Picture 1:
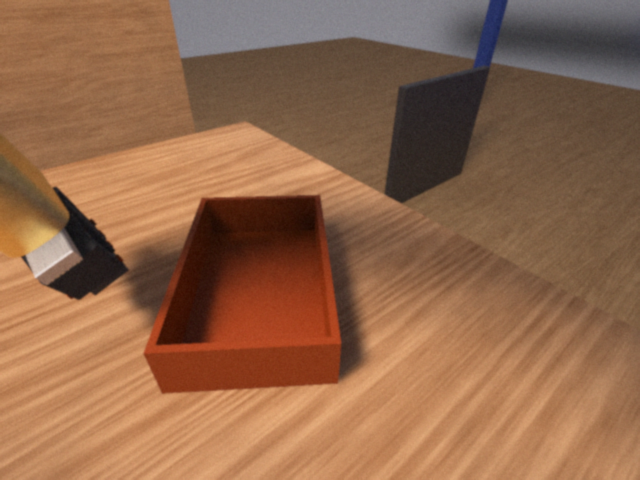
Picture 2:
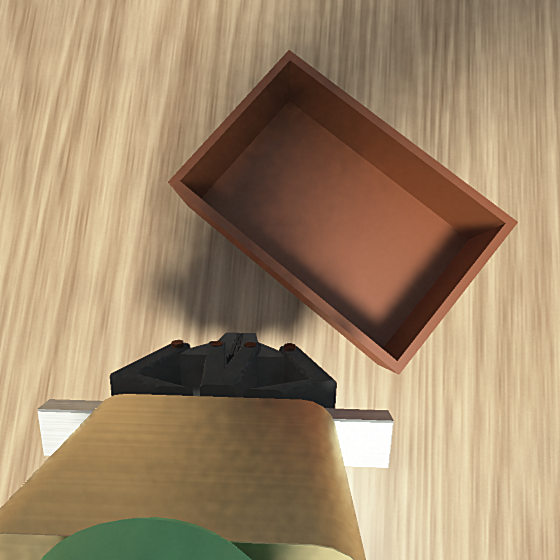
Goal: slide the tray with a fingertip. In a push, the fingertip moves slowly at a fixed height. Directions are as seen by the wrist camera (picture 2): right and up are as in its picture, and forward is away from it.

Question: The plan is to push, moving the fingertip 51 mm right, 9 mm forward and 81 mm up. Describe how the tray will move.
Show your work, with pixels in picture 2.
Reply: The push goes from (240, 355) to (349, 180).
In picture 2, it goes mostly up.
The center of mass is at (333, 216). Projected to the push's height, it's at (338, 205).
The push's line passes through the center of mass.
Pushing up, through the center of mass, slides it with almost no turn.
Answer: It slides along with almost no turn.
